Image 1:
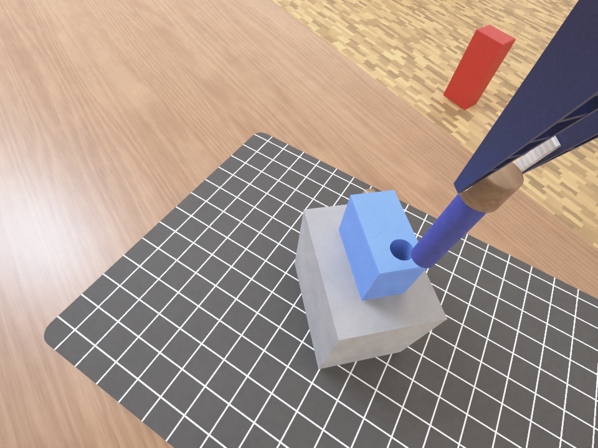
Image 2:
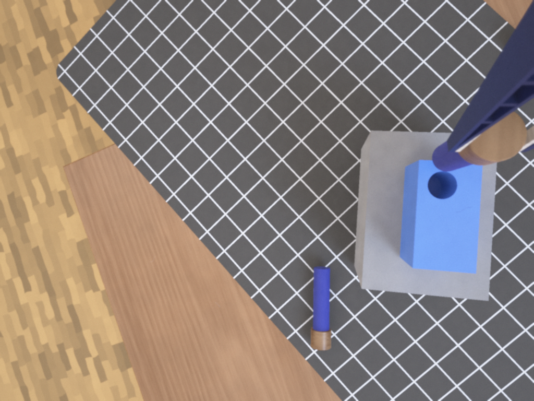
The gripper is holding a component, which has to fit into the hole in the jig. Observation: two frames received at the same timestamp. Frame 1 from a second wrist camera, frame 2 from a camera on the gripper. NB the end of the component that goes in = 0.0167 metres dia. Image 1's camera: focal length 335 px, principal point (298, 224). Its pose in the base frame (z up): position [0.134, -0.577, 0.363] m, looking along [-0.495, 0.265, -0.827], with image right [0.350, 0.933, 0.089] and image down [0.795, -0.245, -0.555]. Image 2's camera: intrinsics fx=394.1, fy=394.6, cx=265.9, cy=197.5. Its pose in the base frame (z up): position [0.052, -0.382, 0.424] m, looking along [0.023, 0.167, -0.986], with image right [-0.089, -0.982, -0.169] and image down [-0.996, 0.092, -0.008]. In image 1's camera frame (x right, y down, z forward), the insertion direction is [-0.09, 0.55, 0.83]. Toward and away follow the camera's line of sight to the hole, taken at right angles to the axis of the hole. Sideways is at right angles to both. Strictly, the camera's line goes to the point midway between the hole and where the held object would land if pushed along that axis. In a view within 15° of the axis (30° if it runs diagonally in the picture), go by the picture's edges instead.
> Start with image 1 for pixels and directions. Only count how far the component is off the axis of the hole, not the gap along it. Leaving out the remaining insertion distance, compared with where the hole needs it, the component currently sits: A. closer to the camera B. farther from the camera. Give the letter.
A

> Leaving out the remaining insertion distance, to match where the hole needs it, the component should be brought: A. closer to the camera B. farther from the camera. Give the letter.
B

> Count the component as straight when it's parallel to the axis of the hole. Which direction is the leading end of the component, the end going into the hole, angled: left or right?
left

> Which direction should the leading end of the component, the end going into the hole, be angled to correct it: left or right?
right

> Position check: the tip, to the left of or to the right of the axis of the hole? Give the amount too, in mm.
right, 14 mm

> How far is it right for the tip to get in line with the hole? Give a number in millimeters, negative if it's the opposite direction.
-14

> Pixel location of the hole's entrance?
(402, 249)

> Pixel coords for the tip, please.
(423, 256)

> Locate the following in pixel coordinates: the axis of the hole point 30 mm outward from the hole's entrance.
(418, 226)

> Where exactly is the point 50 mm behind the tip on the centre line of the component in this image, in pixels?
(464, 211)

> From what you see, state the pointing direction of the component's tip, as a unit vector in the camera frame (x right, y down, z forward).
[-0.13, 0.56, 0.82]

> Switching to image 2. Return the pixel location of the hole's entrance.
(442, 185)

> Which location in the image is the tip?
(447, 157)

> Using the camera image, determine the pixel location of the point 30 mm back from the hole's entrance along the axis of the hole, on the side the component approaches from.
(457, 183)

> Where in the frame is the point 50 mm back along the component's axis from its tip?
(472, 145)

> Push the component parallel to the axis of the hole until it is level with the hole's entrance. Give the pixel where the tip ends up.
(439, 160)

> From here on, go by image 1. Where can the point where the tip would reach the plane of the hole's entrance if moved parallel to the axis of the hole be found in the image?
(413, 268)

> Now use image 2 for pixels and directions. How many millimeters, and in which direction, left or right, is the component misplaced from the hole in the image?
2 mm, left

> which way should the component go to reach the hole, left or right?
right
